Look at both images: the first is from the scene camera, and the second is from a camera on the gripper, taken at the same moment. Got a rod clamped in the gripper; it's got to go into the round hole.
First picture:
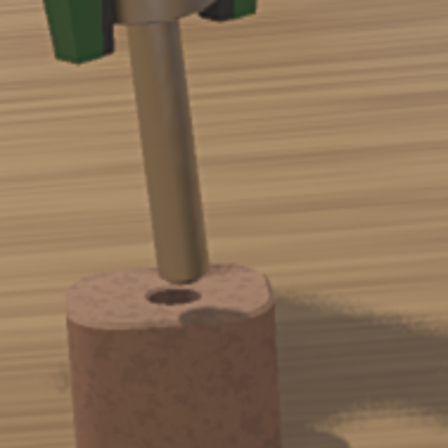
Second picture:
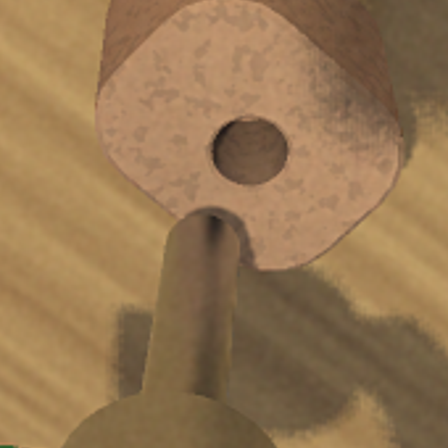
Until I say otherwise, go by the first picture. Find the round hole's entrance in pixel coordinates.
(174, 294)

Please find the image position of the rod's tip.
(185, 278)

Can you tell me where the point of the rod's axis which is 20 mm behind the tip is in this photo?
(168, 145)

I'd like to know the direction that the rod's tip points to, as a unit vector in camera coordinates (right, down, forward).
[0.18, 0.93, 0.32]

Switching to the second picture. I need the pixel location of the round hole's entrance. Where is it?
(249, 154)

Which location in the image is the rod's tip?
(203, 242)

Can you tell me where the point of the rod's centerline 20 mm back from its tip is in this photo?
(189, 350)

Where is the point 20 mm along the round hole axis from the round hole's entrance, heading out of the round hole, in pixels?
(254, 256)

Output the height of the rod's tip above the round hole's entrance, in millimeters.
5.4

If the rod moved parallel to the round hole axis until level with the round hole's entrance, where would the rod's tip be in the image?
(203, 215)

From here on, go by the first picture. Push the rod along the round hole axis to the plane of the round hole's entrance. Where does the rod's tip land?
(187, 314)

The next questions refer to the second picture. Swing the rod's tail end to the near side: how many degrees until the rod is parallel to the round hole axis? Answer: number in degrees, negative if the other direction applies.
-1

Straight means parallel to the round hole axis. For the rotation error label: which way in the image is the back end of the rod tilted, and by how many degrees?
Left, 3°

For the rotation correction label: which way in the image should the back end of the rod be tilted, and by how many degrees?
Right, 3°

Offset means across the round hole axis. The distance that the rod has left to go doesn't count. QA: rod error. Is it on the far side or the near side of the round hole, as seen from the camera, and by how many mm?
Far side, 6.9 mm

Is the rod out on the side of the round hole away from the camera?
Yes

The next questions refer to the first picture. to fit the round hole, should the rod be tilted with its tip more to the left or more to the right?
left

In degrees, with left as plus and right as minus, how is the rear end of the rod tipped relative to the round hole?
+3°

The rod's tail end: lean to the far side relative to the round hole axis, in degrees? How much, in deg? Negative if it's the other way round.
-1
